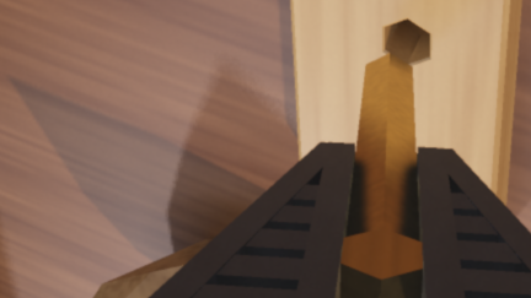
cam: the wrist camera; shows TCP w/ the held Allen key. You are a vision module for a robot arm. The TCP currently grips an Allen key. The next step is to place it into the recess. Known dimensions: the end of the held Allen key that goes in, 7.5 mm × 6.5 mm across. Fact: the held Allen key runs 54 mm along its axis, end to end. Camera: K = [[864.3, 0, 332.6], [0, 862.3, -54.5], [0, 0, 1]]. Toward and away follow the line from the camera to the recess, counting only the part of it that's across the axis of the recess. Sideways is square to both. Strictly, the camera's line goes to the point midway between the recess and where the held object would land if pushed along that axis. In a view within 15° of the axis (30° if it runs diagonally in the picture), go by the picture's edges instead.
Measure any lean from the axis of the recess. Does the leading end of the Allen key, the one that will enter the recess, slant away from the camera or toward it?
away
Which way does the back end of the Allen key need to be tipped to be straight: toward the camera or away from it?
The back end needs to be tipped away from the camera.
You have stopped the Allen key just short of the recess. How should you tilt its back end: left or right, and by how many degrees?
Left, 8°
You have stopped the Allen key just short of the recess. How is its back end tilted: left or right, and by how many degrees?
Right, 8°
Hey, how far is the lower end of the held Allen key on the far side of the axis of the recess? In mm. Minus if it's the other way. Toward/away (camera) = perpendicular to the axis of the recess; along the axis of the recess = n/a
0.0
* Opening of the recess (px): (406, 42)
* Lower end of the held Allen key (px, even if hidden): (388, 77)
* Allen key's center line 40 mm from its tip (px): (383, 229)
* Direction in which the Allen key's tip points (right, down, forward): [0.08, -0.21, 0.98]
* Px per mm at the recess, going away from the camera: 5.6
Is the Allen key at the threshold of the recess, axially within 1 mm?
No
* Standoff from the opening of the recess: 9.4 mm
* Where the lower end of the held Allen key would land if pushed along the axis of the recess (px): (406, 42)
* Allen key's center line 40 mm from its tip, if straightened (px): (278, 296)
